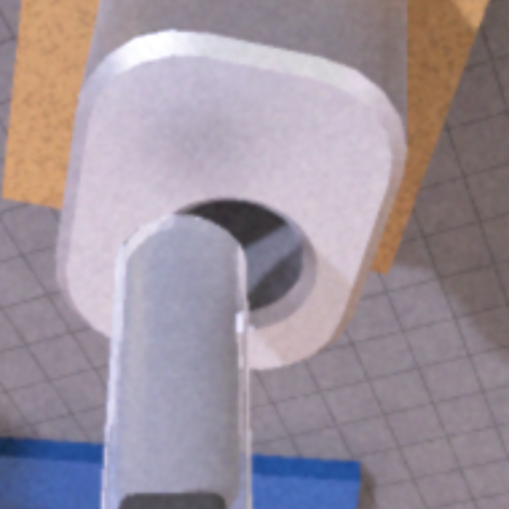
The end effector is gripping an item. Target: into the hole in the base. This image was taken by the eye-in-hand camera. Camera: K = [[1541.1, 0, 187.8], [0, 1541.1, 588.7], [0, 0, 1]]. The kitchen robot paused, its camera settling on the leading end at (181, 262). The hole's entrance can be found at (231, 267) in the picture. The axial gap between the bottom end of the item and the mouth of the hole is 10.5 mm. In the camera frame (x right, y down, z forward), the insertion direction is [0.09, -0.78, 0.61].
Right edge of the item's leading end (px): (239, 266)
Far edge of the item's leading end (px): (176, 307)
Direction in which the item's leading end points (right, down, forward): [0.01, -0.78, 0.62]
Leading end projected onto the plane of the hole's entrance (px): (190, 196)
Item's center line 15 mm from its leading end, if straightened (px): (167, 366)
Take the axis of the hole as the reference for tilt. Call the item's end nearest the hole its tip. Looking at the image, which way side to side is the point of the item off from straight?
Left
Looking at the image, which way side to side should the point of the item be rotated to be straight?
Right
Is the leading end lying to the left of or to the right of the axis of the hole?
Left
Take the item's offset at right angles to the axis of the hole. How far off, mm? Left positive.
5.3 mm
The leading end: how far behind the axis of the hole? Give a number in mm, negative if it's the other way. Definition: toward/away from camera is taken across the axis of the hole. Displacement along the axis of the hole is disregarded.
-8.7
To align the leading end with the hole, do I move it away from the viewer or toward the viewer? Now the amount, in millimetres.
8.7 mm away
